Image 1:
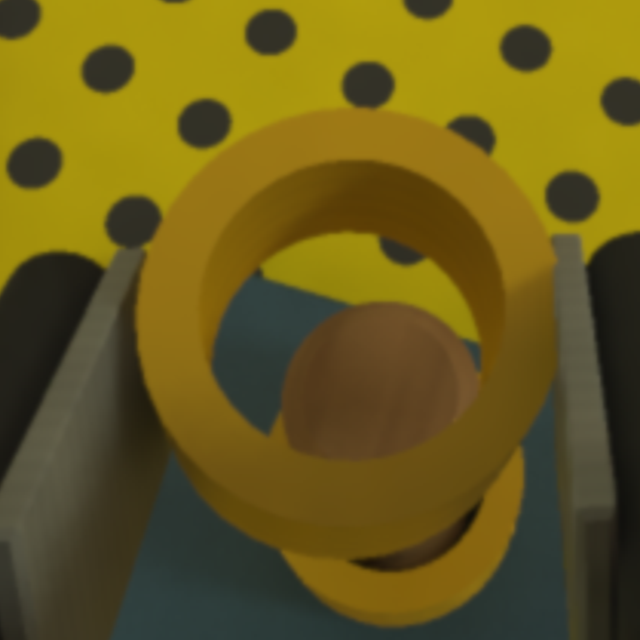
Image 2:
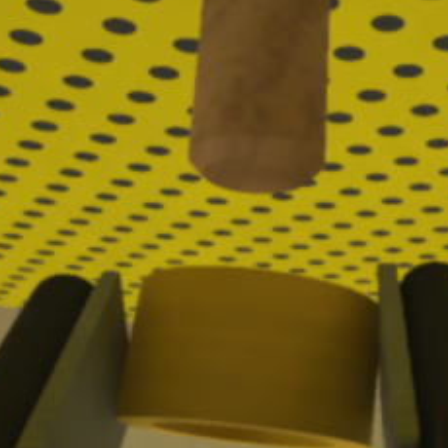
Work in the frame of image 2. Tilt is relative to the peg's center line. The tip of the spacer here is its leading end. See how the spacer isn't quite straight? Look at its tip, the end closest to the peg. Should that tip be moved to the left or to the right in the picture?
Left

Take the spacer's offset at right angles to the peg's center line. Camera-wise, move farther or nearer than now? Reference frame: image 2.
Farther

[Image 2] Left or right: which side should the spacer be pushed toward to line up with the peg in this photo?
left

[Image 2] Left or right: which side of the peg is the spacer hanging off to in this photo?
right
